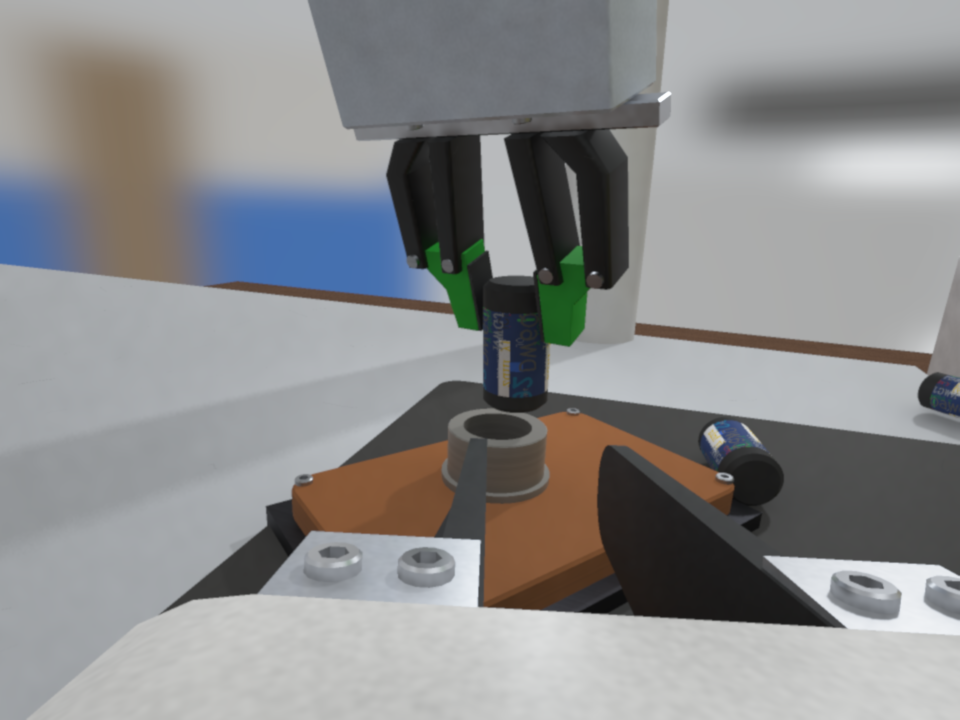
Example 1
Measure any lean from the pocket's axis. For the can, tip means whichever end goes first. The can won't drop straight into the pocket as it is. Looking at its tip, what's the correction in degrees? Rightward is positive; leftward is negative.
-2°
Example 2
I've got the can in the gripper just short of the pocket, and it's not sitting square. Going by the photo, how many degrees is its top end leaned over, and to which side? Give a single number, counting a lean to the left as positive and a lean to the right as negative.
2°
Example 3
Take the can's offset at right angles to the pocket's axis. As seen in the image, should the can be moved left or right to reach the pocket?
Left
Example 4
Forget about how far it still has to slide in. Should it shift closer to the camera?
Yes
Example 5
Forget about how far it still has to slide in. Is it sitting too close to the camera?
No
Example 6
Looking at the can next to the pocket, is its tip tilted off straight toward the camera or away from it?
Its tip is tilted off away from the camera.
